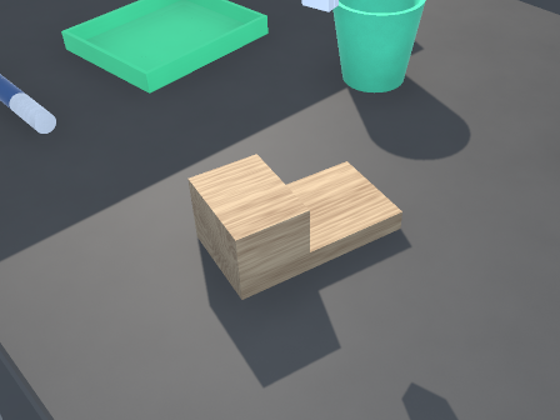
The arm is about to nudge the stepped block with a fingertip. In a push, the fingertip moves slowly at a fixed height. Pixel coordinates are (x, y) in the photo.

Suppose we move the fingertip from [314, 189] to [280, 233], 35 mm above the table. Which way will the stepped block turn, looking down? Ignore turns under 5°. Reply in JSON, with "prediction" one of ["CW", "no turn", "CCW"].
{"prediction": "CW"}
